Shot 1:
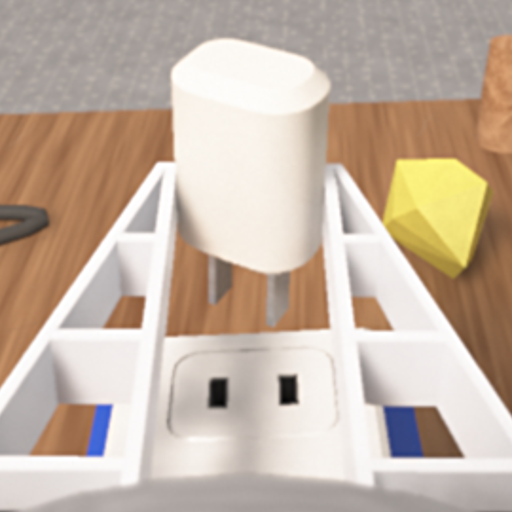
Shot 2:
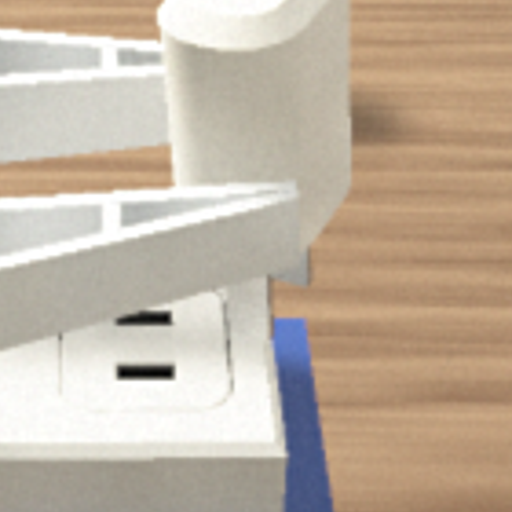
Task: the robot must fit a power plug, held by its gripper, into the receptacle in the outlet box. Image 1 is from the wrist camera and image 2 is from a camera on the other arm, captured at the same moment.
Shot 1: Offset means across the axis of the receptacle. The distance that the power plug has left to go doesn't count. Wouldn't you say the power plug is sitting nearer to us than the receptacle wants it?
No
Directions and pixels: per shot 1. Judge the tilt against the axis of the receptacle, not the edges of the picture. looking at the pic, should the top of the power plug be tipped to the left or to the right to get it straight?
left
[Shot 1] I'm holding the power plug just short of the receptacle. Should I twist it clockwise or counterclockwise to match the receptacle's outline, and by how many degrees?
Counterclockwise, 29 degrees.
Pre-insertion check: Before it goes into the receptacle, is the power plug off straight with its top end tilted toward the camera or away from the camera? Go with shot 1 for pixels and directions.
Its top end is tilted 5° toward the camera.
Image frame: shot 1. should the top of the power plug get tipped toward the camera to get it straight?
no
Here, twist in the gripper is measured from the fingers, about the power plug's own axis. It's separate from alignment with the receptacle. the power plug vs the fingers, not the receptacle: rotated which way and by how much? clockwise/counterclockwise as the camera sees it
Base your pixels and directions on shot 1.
clockwise, 29°
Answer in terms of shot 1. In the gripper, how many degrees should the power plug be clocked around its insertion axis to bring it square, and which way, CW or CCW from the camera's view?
29° CCW
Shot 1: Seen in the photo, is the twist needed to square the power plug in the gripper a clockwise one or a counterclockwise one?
It's a counterclockwise twist.
